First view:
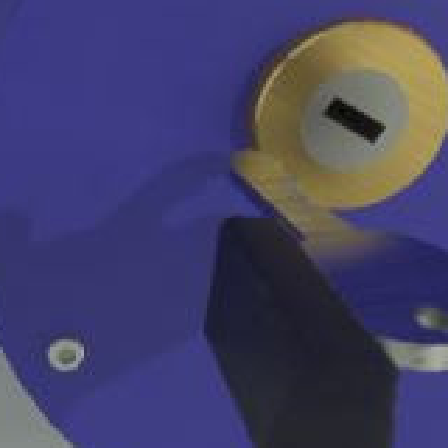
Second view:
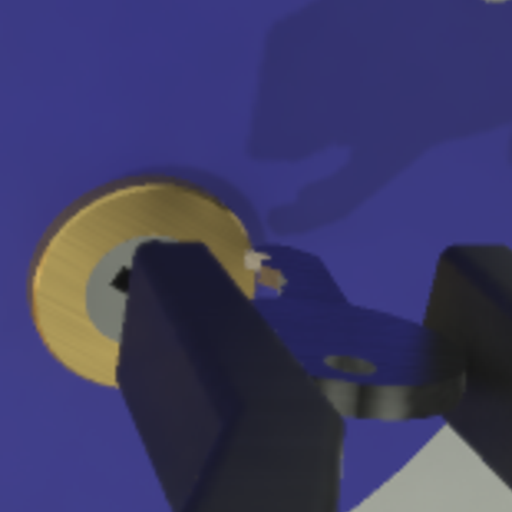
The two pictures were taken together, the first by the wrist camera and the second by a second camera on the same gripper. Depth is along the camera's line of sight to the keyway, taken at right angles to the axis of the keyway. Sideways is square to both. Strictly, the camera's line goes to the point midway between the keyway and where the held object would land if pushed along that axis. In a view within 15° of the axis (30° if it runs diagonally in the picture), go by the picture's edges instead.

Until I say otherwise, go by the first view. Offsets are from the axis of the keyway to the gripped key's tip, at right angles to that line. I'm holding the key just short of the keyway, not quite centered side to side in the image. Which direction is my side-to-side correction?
Rightward.
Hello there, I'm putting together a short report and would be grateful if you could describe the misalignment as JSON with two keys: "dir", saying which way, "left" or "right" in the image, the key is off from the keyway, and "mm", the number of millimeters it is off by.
{"dir": "left", "mm": 13.5}
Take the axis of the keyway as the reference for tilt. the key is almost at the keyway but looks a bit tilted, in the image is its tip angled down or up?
its tip is angled up.
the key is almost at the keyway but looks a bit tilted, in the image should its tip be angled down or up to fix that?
its tip should be angled down.
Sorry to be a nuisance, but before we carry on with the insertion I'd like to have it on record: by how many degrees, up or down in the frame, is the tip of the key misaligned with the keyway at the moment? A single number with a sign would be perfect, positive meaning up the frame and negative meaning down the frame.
+7.5°
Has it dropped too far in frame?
Yes
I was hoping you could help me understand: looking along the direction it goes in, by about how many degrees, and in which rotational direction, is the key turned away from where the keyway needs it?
28.0° counterclockwise
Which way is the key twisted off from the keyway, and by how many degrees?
Counterclockwise, 28.0°
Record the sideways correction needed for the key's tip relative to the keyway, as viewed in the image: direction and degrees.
Right, 13.4°
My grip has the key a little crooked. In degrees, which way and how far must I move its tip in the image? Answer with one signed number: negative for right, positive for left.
-13.4°
